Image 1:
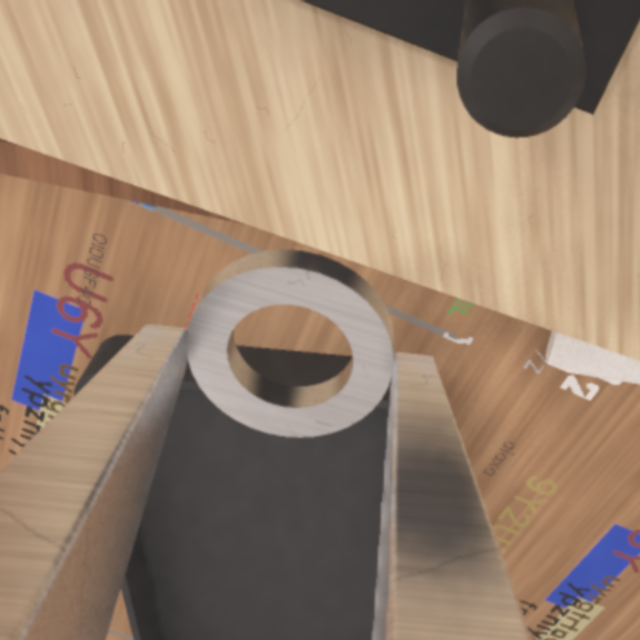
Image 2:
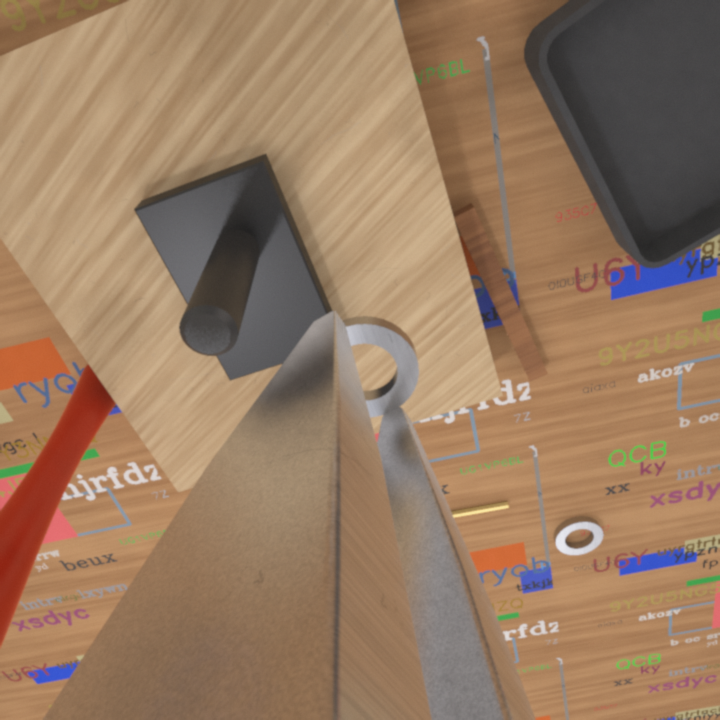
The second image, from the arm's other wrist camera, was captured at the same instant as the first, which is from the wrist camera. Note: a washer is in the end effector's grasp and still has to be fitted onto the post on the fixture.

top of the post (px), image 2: (207, 334)
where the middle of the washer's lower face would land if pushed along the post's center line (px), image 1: (310, 290)
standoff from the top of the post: 11.3 mm
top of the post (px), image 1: (520, 80)
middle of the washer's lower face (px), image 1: (294, 337)
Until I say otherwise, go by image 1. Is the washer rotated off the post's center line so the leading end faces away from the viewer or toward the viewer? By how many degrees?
2° away
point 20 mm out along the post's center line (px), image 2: (192, 378)
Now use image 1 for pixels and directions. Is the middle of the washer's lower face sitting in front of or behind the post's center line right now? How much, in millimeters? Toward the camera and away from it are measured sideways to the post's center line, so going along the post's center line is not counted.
33.5 mm behind
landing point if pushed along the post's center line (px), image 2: (362, 340)
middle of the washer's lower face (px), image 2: (364, 363)
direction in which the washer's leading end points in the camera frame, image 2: [0.02, -0.49, 0.87]
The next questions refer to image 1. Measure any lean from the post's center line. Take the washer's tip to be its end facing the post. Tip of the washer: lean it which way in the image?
Right
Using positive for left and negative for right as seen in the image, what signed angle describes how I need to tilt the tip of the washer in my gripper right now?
-4°
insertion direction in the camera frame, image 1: [0.09, -0.64, 0.77]
